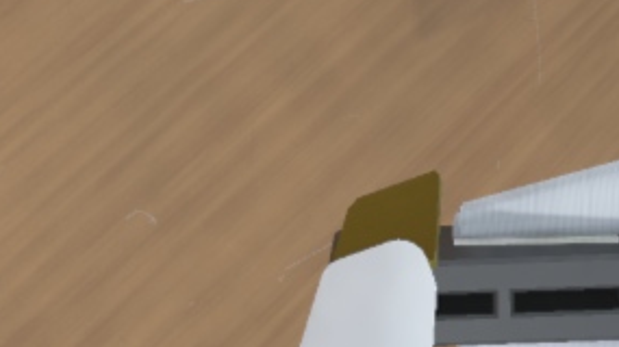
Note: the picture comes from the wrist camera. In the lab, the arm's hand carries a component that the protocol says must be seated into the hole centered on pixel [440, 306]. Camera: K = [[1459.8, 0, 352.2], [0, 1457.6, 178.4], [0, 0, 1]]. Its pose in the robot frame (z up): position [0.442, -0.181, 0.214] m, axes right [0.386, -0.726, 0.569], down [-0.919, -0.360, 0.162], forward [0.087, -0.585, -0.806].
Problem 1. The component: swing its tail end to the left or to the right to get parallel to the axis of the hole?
right
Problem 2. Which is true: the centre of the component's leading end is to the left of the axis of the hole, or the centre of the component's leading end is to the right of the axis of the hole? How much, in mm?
left, 10 mm
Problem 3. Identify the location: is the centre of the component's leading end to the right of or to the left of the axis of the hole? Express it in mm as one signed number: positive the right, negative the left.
-10
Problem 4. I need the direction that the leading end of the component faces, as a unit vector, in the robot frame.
[0.34, -0.53, -0.78]
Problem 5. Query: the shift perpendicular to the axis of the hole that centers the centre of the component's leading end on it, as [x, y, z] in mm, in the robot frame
[-21.9, -19.8, 7.0]
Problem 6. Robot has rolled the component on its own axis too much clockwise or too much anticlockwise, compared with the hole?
anticlockwise
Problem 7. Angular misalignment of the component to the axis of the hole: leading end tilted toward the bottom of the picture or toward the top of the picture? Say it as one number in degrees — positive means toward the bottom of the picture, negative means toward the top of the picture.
-6
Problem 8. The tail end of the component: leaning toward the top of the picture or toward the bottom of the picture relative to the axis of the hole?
down
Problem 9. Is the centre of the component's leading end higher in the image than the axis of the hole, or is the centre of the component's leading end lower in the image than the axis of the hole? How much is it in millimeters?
higher, 29 mm
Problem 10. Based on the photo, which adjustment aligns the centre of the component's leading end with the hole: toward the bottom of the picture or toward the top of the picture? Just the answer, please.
down
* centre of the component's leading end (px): (396, 185)
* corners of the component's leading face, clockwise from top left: (358, 197), (434, 170), (435, 173), (359, 200)
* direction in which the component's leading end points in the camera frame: [0.07, -0.24, 0.97]
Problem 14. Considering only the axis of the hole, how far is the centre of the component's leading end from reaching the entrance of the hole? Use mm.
Can't tell exactly when looking along the axis: probably 8 to 41 mm. A side view would help.
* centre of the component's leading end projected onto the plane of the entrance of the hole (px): (396, 176)
